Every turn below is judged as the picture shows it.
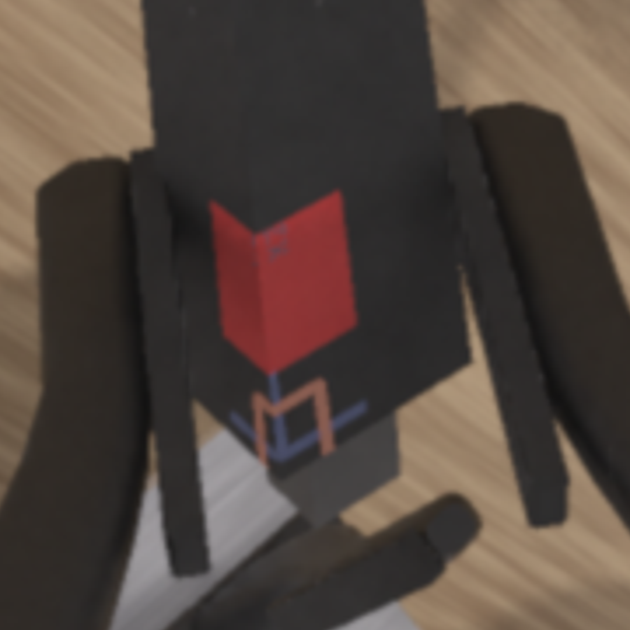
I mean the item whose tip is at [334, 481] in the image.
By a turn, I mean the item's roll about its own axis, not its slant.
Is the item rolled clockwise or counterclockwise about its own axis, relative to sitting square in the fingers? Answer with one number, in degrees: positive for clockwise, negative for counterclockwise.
-30.3
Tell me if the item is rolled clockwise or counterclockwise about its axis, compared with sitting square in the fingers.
counterclockwise
